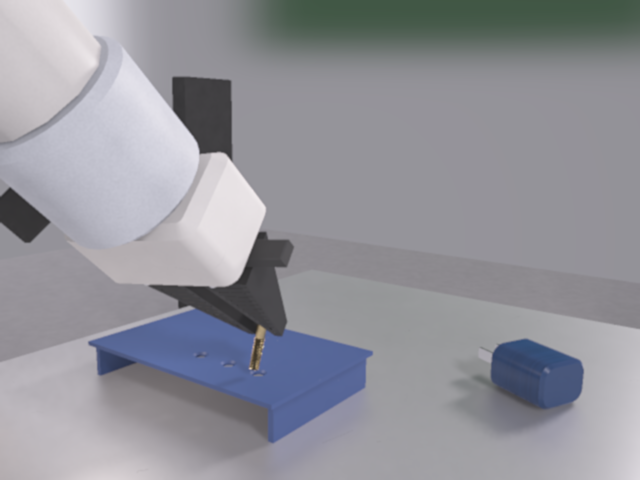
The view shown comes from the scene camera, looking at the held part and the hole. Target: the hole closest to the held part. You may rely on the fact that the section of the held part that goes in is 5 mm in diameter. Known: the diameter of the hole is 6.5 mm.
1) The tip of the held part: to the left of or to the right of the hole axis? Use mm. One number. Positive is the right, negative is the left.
-2.1
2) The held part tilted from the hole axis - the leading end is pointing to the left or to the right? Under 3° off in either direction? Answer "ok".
Left
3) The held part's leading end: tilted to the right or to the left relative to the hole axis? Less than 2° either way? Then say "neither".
Left
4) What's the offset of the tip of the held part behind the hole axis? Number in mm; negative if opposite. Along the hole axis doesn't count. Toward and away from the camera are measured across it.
-3.5
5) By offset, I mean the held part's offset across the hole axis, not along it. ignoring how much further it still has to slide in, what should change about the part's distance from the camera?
make it farther
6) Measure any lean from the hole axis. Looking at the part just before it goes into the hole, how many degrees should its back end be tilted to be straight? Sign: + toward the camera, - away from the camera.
-8°
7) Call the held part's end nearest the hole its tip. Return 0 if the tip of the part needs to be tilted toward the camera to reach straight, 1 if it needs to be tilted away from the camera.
0
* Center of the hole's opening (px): [258, 372]
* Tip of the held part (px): [253, 368]
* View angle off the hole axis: 68°
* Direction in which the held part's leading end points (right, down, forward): [-0.20, 0.94, 0.29]
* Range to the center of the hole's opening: 33.2 cm
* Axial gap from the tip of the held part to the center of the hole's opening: 3.9 mm
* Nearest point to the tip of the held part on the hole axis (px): [258, 365]
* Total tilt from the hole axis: 13°
